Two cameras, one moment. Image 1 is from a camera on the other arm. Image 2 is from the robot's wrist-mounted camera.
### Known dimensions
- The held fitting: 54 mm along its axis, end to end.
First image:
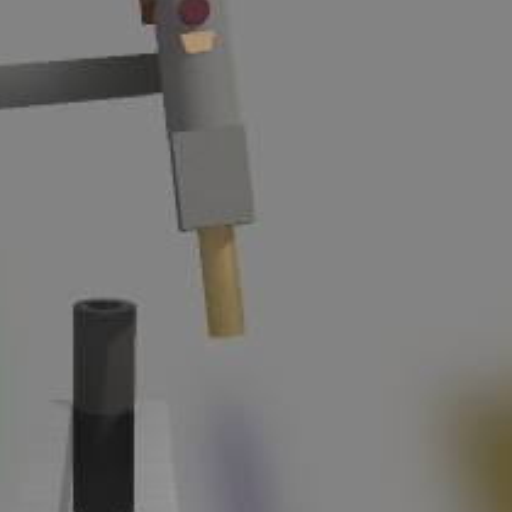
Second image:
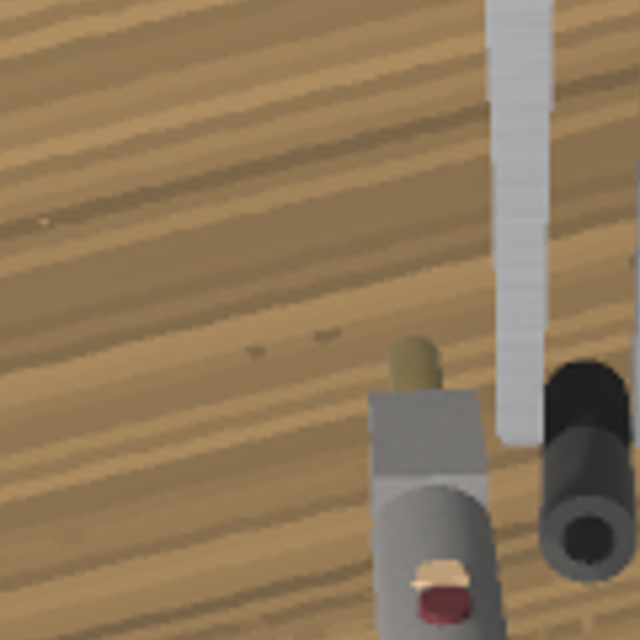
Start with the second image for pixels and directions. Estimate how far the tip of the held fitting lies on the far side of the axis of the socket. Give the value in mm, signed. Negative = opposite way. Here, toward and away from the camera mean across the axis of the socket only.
-14
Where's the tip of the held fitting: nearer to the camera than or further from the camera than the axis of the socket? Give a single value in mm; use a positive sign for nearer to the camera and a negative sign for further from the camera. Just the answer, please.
14
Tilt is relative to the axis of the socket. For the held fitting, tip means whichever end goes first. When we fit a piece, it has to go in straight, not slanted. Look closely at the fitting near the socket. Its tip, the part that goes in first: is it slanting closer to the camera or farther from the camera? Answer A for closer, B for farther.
A
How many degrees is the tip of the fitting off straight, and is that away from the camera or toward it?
10°, toward the camera
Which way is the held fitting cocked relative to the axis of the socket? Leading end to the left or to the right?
left
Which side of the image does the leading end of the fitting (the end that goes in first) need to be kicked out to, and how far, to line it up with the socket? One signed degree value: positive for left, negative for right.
-7°
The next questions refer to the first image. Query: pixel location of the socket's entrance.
(104, 305)
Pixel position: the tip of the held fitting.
(227, 335)
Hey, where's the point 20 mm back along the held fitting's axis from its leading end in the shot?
(205, 143)
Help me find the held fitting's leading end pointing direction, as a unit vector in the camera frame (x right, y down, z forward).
[0.11, 0.99, -0.01]
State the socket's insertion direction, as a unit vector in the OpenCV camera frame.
[-0.01, 0.99, 0.17]
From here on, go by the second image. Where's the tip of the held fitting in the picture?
(413, 356)
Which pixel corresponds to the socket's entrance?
(588, 540)
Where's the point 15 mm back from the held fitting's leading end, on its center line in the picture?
(426, 479)
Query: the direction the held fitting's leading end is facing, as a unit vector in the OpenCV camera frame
[-0.11, -0.60, 0.79]
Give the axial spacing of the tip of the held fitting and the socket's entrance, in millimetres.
1
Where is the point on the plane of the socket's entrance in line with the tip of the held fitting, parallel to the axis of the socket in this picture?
(414, 353)
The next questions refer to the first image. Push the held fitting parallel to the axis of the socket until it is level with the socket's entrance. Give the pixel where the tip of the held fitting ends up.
(227, 340)
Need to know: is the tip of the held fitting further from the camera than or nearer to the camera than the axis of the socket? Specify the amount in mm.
15 mm nearer
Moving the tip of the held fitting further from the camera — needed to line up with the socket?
yes
